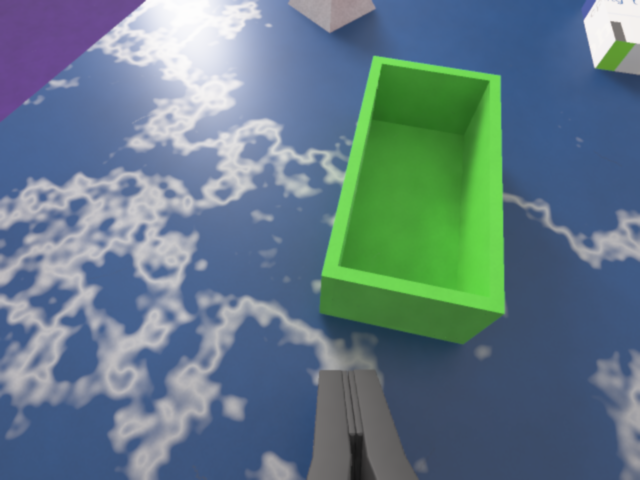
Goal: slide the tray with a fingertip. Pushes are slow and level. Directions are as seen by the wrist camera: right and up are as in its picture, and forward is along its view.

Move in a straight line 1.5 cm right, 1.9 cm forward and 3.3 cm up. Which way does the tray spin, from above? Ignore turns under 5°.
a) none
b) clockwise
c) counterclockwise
a

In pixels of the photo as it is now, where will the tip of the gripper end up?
[387, 278]

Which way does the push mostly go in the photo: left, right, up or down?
up

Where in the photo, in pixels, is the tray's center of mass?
[412, 193]

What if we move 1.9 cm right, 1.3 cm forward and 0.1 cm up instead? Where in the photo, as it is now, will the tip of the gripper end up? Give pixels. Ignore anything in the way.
[401, 380]

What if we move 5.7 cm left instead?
[143, 403]
